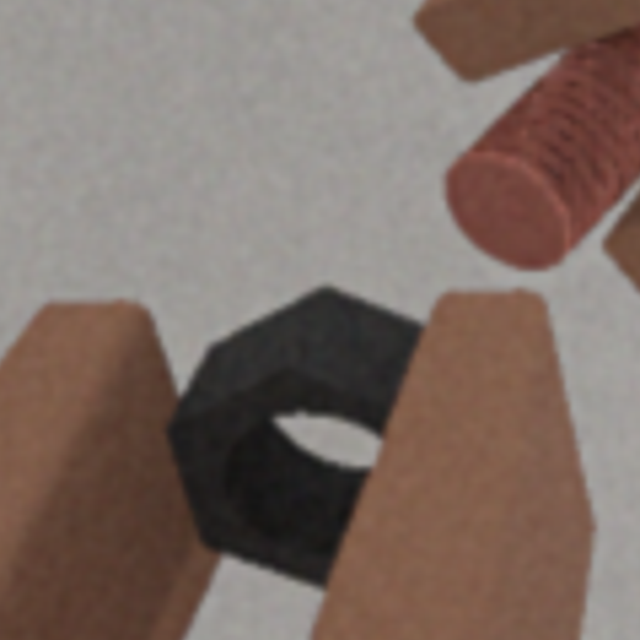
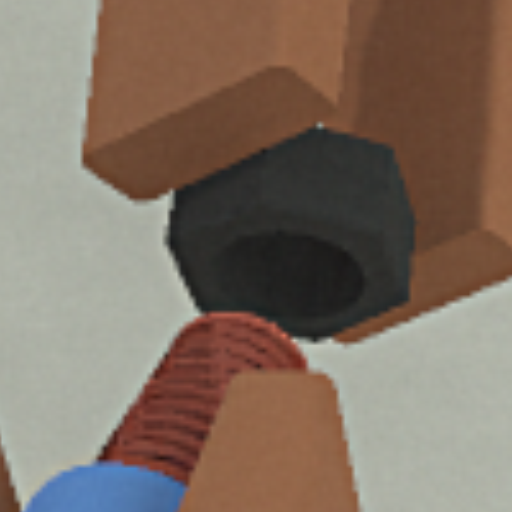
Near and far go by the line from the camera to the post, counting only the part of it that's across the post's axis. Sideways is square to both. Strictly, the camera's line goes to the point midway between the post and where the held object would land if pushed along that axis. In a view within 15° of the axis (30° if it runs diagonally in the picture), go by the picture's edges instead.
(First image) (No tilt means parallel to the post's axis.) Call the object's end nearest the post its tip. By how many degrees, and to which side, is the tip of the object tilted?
14° to the left

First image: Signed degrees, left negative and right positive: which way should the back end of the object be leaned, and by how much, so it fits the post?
-14°

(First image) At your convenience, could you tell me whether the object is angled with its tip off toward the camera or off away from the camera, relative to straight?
Away

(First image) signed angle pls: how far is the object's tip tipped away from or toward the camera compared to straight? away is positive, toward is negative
+16°

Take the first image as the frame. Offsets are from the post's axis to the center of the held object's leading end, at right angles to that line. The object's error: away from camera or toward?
Away from the camera.

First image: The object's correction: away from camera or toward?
Toward the camera.
